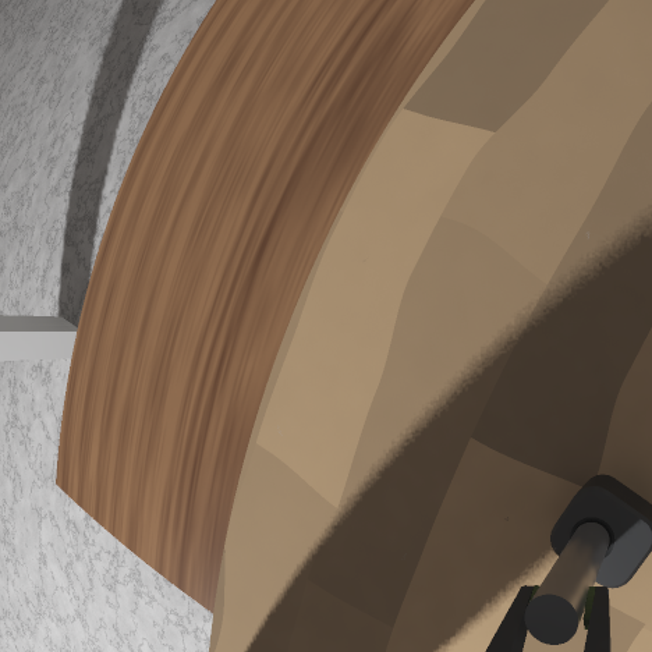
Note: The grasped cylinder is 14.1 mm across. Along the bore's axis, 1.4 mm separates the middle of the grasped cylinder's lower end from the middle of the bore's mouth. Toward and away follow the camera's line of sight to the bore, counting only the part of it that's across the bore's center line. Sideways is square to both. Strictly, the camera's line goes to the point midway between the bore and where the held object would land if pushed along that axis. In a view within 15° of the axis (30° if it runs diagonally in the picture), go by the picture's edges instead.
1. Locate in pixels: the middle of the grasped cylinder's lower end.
(591, 539)

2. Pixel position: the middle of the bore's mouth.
(592, 539)

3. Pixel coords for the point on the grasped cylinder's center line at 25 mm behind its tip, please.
(582, 558)

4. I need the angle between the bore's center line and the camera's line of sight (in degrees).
17°

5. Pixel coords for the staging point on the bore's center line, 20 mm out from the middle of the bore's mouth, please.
(585, 553)

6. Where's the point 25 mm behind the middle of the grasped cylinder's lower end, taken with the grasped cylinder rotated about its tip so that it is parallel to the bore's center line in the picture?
(582, 558)

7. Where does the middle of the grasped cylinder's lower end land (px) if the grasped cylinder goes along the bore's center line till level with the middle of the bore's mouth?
(591, 539)

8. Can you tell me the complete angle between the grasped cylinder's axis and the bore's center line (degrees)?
0°
